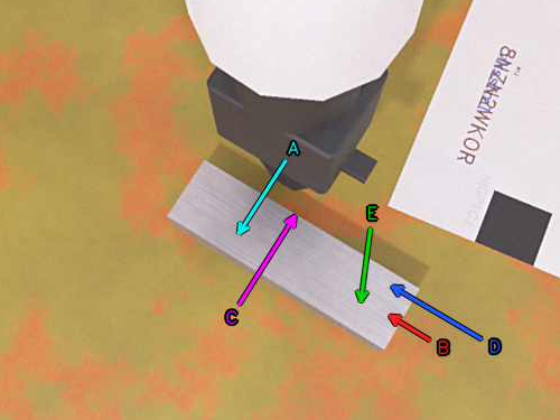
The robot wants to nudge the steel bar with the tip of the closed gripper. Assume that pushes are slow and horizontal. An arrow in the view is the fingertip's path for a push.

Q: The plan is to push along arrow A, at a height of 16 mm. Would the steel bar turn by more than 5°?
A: Yes
